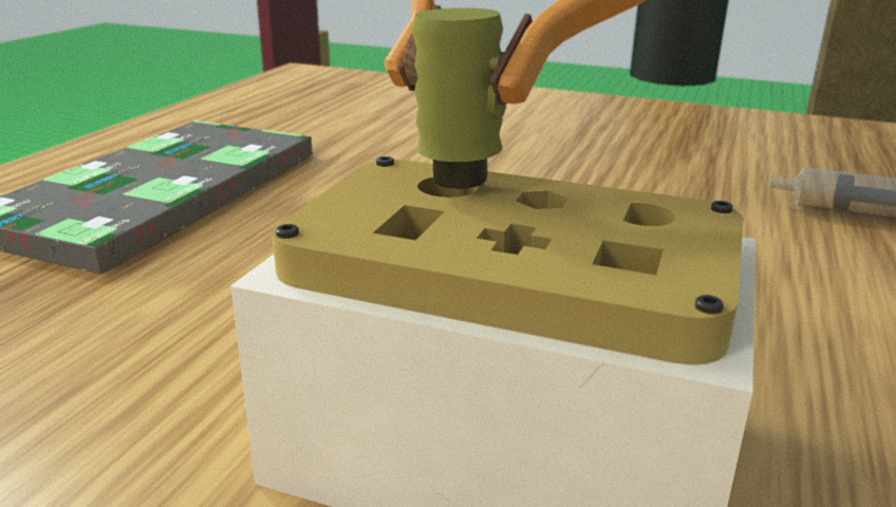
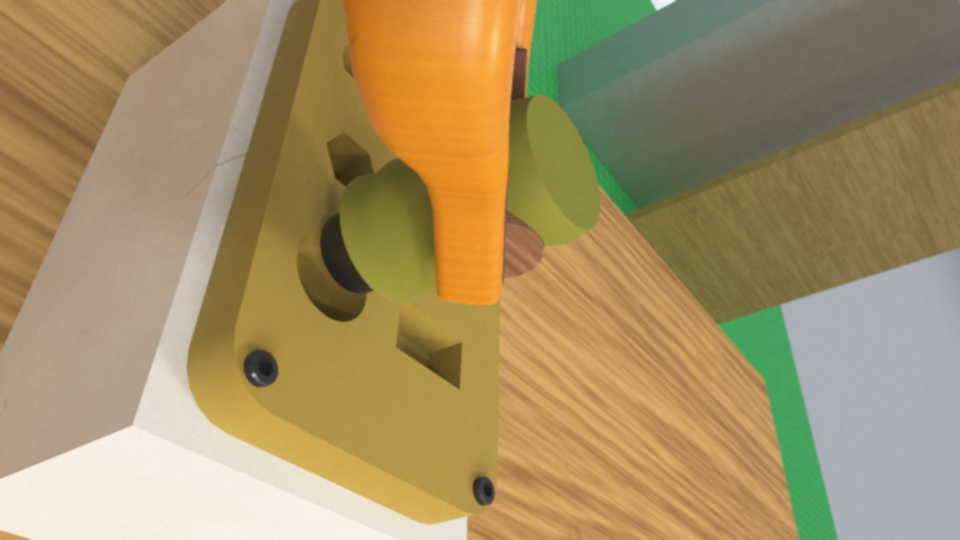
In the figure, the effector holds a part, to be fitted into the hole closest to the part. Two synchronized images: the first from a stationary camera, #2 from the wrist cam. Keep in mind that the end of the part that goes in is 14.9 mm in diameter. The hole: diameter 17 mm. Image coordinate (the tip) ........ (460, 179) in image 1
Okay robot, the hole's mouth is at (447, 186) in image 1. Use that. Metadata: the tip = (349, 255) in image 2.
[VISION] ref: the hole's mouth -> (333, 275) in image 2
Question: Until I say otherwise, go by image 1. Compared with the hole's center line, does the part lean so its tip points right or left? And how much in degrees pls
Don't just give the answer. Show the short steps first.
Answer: Tip at (460, 179)
30 mm back along its center line: (458, 70)
If it were straight, that would be at (462, 70)
The difference has a component of 4.2 px left
At about 3.87 px/mm, that's 4.2 / 3.87 = 1.1 mm
Its tail end leans asin(1.1 / 30) = 2° that way, so its tip points right
Final answer: 2° right

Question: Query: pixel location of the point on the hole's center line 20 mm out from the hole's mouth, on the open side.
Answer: (448, 116)

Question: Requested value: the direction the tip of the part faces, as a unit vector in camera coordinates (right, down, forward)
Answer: [0.02, 0.90, 0.43]

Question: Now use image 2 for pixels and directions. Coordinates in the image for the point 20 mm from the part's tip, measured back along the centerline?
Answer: (438, 216)

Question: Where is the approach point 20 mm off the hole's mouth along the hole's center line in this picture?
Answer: (421, 234)

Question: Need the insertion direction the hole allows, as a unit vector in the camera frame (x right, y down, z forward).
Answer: [-0.81, 0.34, 0.49]

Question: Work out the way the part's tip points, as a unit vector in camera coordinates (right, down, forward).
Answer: [-0.81, 0.30, 0.50]

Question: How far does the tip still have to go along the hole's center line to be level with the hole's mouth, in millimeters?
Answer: 2.6 mm

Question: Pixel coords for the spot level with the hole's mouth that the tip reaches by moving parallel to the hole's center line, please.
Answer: (338, 260)

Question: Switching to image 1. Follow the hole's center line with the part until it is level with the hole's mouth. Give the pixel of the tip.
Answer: (460, 188)

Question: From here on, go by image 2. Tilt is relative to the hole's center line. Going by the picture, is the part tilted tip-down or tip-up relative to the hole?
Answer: tip-up

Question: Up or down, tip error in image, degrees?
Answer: Up 2°
